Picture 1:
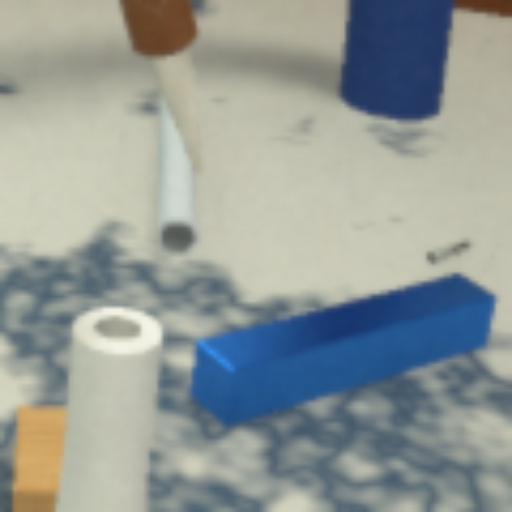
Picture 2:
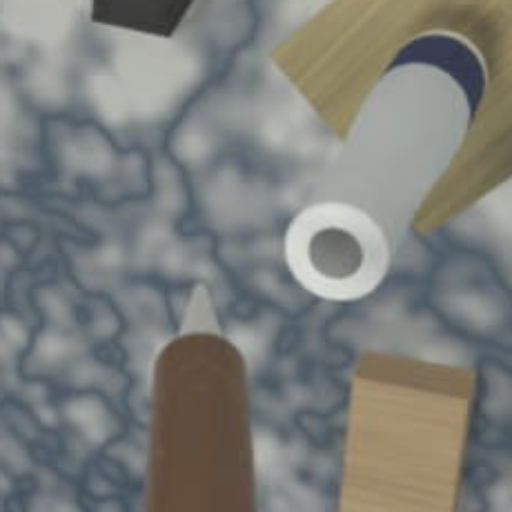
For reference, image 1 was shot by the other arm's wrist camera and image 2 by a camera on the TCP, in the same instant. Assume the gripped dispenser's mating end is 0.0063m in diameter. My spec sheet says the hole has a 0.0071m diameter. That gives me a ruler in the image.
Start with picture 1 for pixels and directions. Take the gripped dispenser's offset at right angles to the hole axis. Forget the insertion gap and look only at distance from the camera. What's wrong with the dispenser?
Too close to the camera.
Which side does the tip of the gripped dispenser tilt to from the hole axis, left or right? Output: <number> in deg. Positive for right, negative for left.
17.9
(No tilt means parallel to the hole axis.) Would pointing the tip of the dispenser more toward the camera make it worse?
No
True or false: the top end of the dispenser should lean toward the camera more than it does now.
False
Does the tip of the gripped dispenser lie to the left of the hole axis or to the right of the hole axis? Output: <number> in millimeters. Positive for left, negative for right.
-9.6
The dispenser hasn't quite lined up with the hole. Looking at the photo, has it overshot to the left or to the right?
It has overshot to the right.
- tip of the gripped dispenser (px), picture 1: (200, 173)
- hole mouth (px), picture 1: (118, 328)
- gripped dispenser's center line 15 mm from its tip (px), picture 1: (174, 73)
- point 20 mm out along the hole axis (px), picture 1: (128, 205)
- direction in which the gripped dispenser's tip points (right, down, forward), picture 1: [0.31, 0.84, 0.44]
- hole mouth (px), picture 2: (335, 253)
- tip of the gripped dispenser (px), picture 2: (200, 288)
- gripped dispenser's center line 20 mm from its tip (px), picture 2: (200, 375)
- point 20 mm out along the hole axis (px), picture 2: (295, 321)
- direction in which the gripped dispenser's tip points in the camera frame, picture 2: [0.00, -0.35, 0.94]
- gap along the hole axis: 28.0 mm
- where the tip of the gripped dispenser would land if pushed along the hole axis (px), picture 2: (270, 198)
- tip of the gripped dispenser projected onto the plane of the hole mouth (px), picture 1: (181, 351)
